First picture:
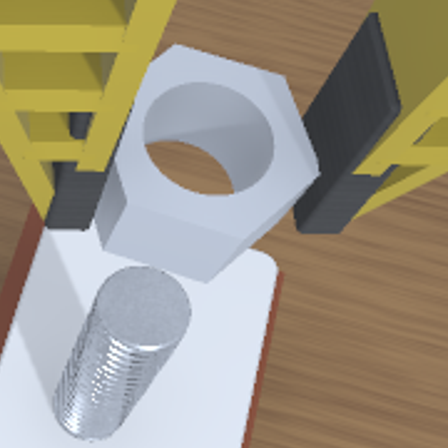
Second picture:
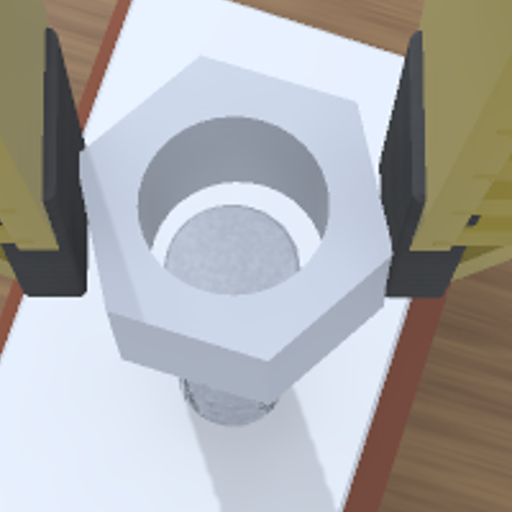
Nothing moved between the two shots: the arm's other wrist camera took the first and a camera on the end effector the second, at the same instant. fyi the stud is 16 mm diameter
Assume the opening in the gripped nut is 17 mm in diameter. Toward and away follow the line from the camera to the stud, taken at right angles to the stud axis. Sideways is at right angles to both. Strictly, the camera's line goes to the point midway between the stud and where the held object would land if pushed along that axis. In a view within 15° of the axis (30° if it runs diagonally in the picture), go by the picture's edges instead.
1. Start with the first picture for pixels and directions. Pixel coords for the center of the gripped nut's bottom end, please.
(175, 191)
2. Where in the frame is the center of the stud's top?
(144, 305)
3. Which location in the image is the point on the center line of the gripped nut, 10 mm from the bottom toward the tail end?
(198, 152)
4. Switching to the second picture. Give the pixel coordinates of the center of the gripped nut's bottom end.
(237, 263)
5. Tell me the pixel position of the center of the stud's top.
(231, 268)
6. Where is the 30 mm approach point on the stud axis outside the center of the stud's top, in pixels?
(231, 166)
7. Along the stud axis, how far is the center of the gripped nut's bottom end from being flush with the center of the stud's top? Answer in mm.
23 mm
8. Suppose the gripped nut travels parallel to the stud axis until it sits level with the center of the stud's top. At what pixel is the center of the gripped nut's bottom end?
(237, 327)
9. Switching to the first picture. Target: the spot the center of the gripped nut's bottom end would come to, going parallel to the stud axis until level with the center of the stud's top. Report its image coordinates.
(137, 268)
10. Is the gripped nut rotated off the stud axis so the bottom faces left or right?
left
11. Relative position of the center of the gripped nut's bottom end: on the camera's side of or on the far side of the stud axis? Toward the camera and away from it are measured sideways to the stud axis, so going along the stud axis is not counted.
far side
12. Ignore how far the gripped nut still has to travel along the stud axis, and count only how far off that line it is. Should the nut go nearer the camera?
Yes
